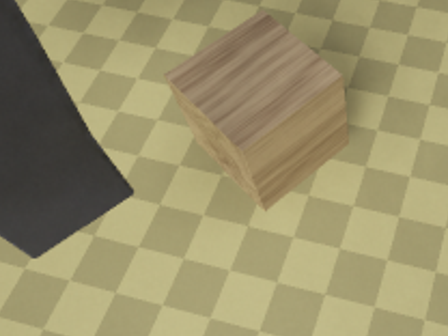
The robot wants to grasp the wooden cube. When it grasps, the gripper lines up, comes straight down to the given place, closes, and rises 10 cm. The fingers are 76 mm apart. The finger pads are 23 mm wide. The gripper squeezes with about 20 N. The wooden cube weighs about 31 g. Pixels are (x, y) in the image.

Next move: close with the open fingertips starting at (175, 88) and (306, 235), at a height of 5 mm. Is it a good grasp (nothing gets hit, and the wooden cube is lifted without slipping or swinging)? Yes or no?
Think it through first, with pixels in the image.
Way in: clear.
The fingers overlap it by 32 mm from their tips.
Width at the pads: 37 mm
Once gripped, the pads press on it head-on.
Weight: about 31 g
Center of mass: (263, 112), 14 mm horizontally from the middle of where it's gripped
The pads can hold that.
Answer: Yes
